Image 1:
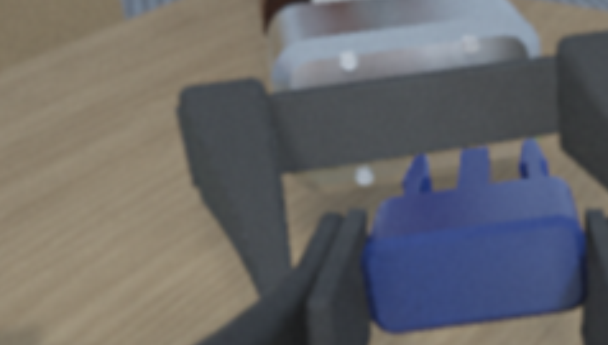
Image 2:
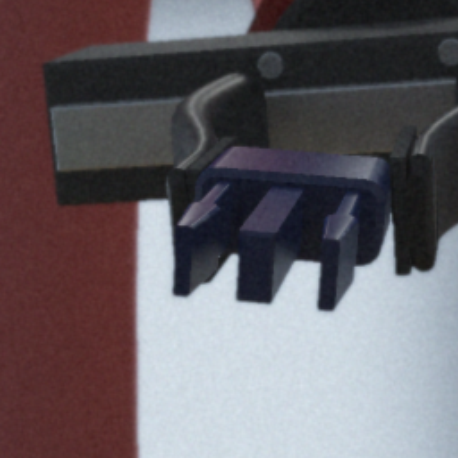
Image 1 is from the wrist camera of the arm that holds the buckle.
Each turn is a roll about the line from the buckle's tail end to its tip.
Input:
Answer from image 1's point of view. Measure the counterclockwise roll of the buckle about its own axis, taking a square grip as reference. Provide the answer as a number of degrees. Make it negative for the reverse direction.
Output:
8
